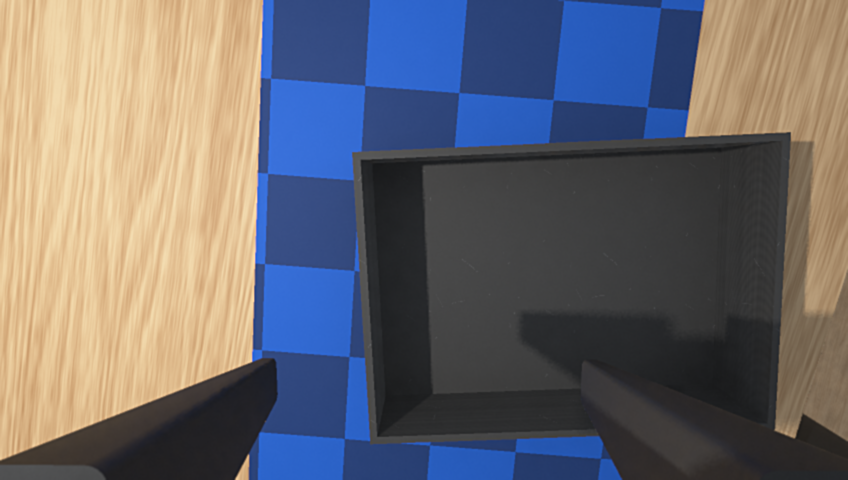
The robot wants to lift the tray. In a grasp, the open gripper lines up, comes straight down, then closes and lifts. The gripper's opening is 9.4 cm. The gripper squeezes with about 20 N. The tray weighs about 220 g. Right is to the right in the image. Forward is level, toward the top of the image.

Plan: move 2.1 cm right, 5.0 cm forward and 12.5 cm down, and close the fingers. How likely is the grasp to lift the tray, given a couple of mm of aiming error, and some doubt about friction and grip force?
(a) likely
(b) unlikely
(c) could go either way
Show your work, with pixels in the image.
Open fingertips: (382, 200) and (550, 201)
Their height above the table: 2.7 cm
Way in: a finger hits the tray at (363, 218).
Answer: b
